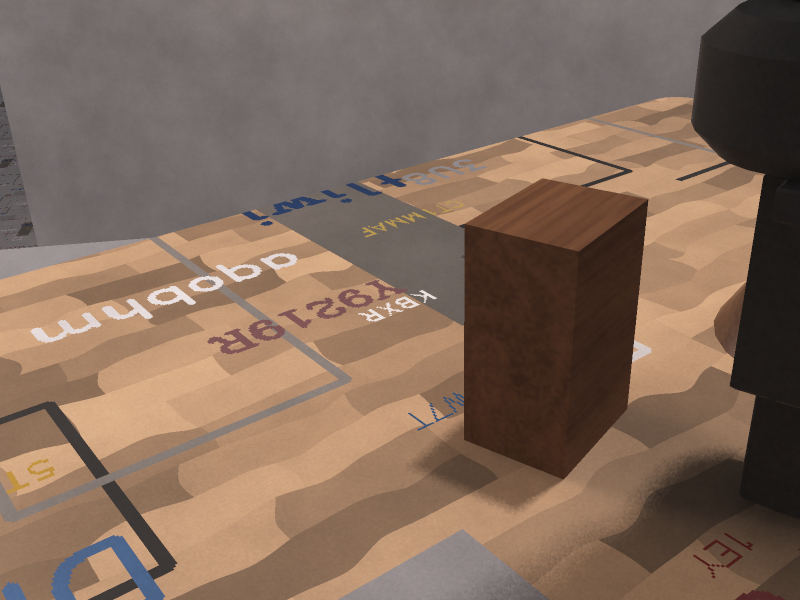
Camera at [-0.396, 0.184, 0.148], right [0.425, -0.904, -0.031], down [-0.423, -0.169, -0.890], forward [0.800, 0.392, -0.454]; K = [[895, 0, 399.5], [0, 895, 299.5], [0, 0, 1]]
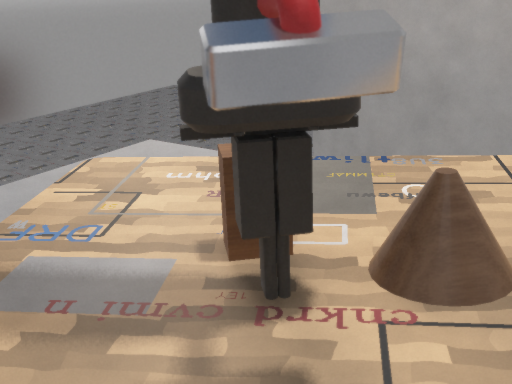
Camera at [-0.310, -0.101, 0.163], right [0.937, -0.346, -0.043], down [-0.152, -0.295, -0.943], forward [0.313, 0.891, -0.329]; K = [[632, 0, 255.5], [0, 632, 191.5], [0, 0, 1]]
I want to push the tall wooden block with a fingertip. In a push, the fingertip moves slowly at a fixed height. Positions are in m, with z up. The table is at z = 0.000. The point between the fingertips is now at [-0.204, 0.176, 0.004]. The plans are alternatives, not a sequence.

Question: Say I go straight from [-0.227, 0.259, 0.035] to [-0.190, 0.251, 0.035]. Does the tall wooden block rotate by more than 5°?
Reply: Yes

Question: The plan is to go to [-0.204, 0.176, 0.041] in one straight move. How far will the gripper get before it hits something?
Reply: All the way

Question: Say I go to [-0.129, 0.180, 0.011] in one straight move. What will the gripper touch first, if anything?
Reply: The cone

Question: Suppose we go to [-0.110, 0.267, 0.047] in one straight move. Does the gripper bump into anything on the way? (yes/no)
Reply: yes

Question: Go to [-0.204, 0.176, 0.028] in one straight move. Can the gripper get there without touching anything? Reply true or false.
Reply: true
